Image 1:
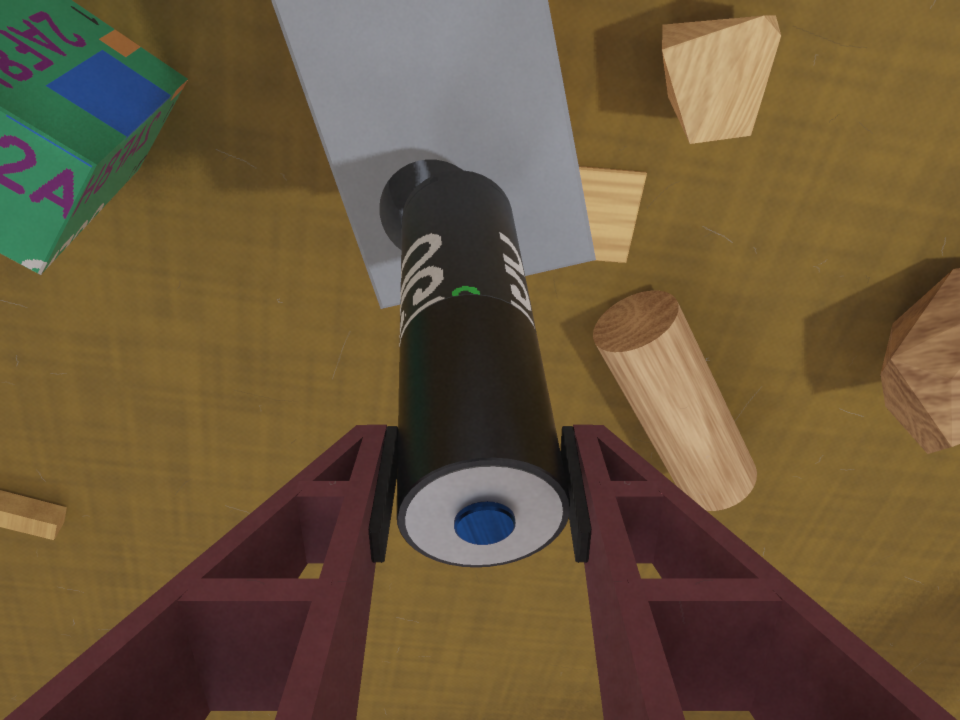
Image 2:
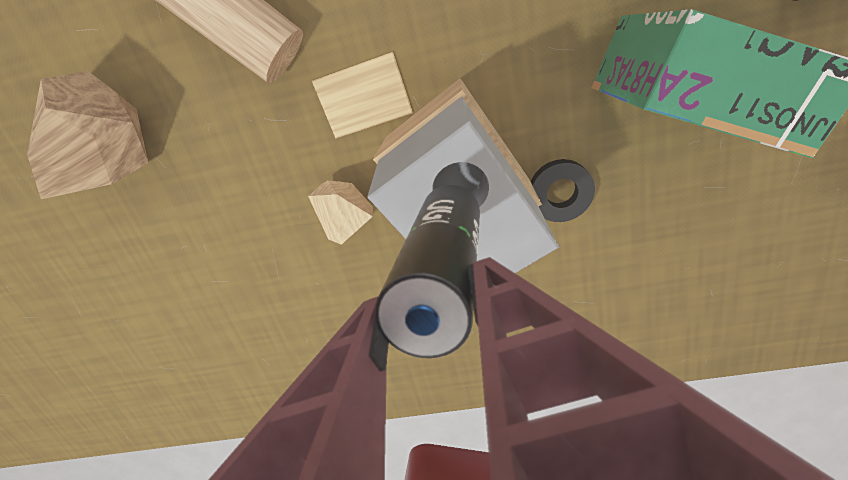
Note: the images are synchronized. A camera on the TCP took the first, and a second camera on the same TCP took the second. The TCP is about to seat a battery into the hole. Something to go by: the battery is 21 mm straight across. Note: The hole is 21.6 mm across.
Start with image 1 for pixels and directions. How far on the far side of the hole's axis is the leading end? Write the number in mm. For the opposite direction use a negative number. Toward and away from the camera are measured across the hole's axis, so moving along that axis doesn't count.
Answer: -3.1
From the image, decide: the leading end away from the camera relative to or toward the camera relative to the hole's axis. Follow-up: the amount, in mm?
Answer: Toward, 3.1 mm
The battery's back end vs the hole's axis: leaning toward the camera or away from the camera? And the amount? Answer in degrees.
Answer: Away, 10 degrees
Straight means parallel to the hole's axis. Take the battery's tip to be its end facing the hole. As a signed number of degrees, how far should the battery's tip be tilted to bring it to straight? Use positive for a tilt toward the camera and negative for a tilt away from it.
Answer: -10°
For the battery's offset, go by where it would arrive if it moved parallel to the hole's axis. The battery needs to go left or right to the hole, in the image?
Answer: Left
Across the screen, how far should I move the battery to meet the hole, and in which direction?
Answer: 5.1 mm to the left
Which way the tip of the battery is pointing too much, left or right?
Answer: It points too much to the left.
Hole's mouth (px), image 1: (432, 212)
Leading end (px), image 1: (457, 220)
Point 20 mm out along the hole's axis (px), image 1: (426, 249)
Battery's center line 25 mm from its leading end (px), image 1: (464, 297)
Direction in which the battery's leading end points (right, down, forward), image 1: [-0.07, -0.65, 0.76]
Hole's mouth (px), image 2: (460, 189)
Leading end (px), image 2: (450, 212)
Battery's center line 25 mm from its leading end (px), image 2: (444, 238)
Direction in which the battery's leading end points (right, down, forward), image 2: [0.13, -0.39, 0.91]
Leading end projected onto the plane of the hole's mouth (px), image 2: (449, 199)
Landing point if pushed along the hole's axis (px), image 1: (458, 200)
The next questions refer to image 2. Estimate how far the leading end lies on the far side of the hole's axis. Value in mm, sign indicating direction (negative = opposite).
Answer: +3.7
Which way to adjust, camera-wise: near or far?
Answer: Near.
